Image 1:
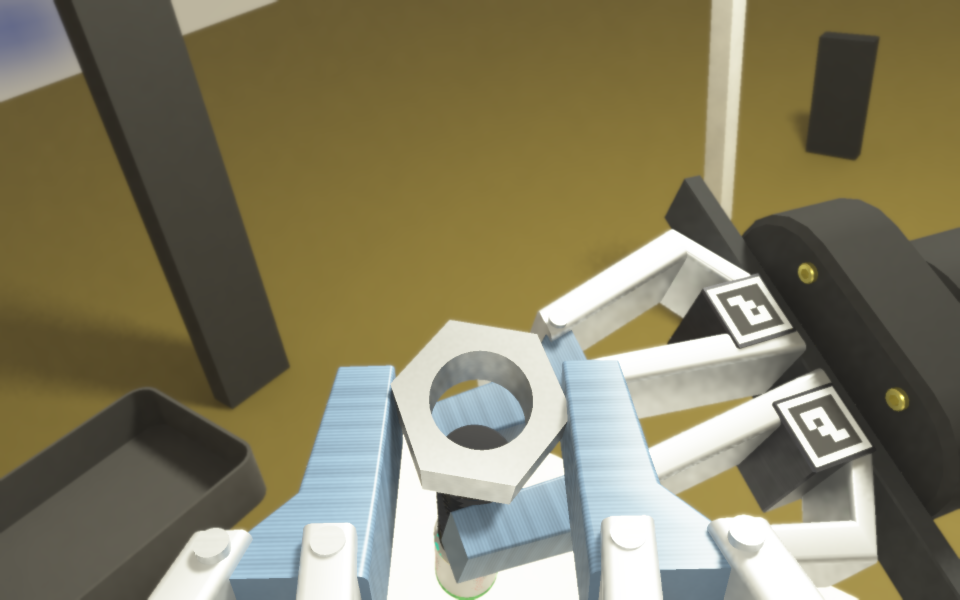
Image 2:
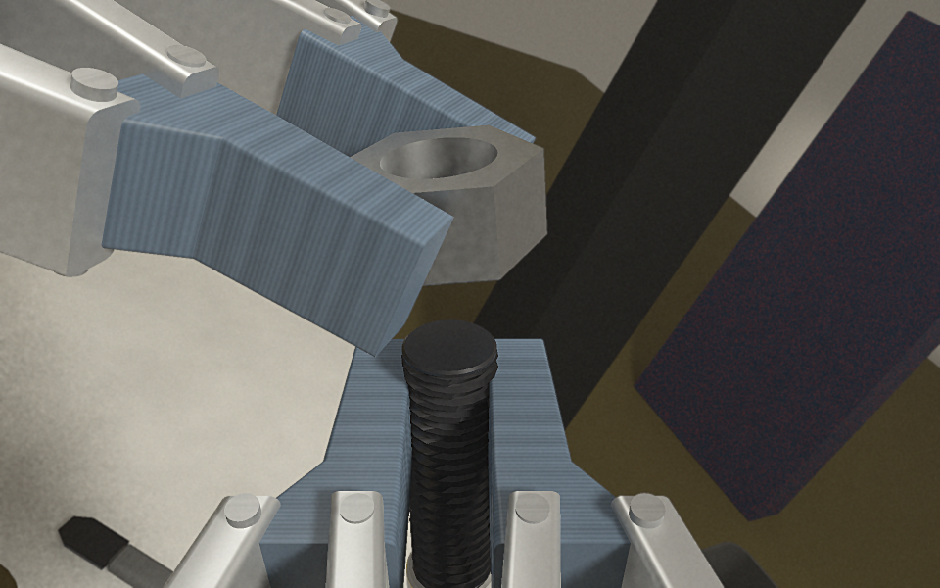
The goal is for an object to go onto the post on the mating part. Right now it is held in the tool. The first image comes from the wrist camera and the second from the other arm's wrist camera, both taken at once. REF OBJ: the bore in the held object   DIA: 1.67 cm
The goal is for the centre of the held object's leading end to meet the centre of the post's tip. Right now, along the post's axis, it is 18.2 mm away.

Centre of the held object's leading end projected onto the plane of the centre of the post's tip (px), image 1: [475, 460]
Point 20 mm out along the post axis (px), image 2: [448, 232]
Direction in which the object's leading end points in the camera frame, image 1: [-0.04, 0.45, 0.89]
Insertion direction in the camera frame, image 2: [0.00, 0.86, 0.50]

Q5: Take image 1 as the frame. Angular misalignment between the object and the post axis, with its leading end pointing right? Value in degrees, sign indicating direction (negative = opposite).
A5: -1

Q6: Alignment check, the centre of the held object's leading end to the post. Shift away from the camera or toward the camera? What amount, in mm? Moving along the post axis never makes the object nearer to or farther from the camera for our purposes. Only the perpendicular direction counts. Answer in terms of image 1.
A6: 0.0 mm

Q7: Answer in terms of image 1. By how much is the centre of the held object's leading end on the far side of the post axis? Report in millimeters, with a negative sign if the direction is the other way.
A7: 0.0
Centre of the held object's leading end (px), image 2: [448, 243]
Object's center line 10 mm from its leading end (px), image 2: [441, 180]
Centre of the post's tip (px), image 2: [449, 344]
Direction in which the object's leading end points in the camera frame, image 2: [0.09, 0.87, 0.48]
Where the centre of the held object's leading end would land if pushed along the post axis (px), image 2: [449, 344]
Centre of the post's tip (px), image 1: [475, 460]
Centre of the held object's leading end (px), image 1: [477, 424]
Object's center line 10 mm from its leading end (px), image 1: [480, 406]

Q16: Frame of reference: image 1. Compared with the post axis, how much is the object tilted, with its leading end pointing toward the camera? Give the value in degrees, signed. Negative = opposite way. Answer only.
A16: -5

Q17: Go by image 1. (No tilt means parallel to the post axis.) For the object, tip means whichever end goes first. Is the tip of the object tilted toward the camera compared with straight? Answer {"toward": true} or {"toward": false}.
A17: {"toward": false}
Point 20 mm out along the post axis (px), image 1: [478, 420]
